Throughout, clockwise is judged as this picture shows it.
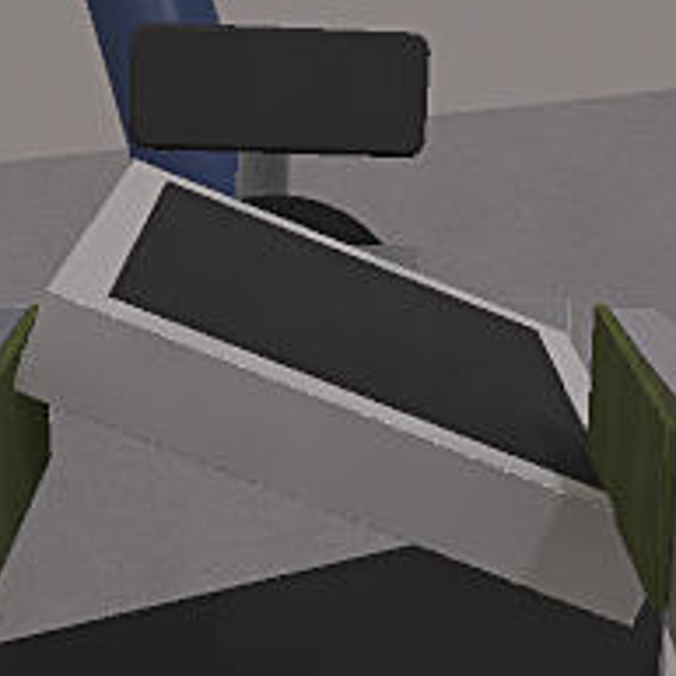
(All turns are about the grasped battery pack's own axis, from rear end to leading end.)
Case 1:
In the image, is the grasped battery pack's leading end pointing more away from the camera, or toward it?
Away
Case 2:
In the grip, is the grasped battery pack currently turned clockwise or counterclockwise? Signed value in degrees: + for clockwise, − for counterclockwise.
22
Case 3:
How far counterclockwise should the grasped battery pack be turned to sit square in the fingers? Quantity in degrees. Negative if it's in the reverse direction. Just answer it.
22
